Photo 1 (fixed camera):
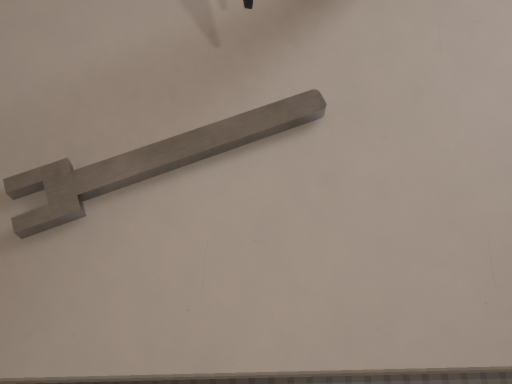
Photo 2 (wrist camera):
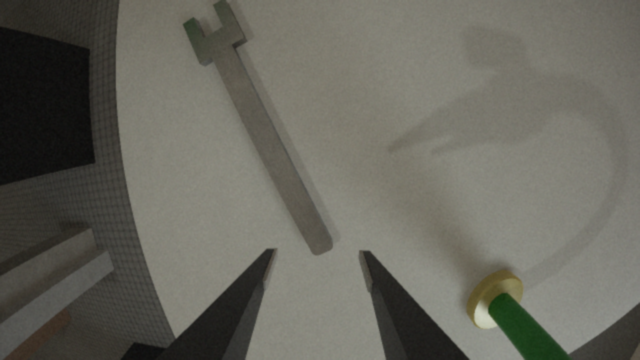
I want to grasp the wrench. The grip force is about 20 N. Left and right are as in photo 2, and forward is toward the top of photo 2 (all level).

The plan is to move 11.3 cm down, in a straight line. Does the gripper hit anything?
No
